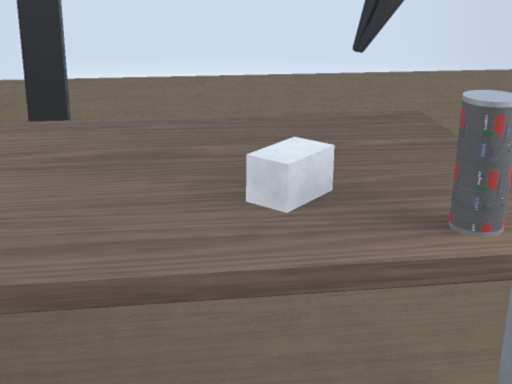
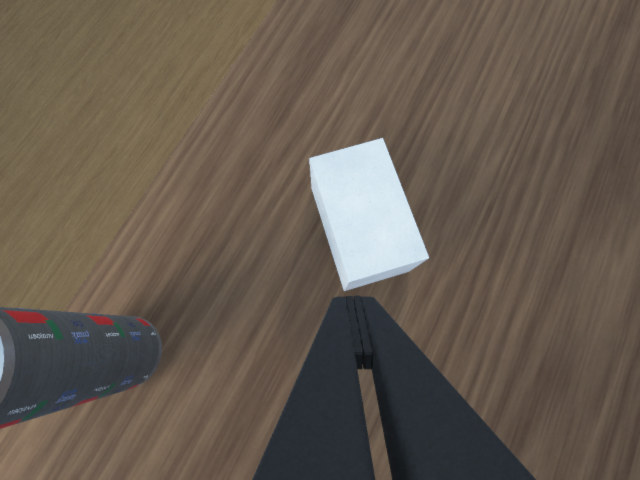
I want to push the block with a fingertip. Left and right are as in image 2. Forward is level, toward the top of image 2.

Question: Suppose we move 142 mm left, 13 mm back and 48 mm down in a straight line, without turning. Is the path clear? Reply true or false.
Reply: false
